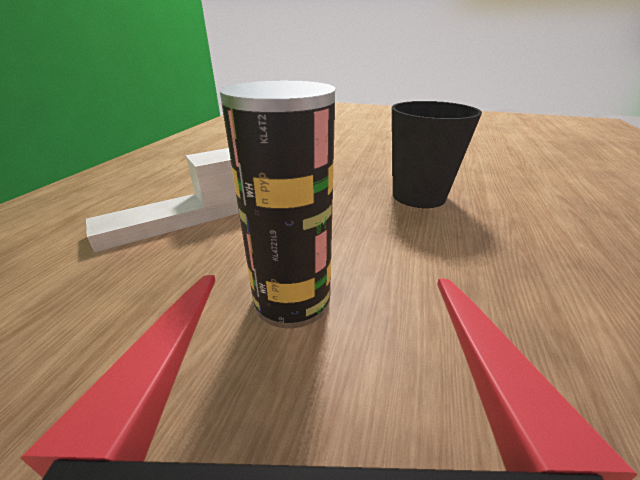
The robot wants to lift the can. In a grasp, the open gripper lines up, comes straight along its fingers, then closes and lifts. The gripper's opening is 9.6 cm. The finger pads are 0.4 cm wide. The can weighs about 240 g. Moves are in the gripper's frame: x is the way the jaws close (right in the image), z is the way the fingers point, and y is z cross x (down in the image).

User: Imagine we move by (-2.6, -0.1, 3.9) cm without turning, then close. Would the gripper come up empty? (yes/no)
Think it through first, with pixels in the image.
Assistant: Open fingertips: (188, 228) and (367, 230)
Their height above the table: 6.8 cm
Way in: clear.
The fingers overlap it by 0.9 cm from their tips.
They only catch its edge, so the first finger pushes it aside.
Answer: yes
